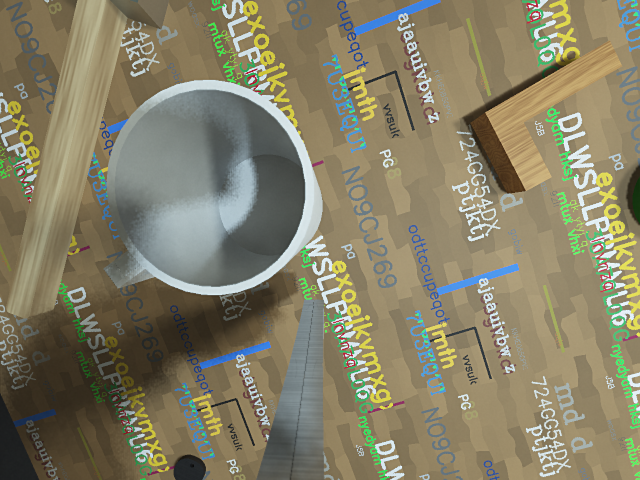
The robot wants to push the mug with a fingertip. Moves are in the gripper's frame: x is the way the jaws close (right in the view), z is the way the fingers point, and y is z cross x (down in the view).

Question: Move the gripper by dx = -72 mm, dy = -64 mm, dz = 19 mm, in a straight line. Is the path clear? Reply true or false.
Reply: false

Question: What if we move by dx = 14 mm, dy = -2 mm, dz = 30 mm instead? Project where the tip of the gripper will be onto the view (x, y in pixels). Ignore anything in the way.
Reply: (336, 281)

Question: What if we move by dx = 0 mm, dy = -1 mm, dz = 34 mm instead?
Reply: (317, 279)

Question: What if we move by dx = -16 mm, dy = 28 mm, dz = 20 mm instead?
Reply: (295, 321)

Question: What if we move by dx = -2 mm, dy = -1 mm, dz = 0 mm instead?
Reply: (311, 307)
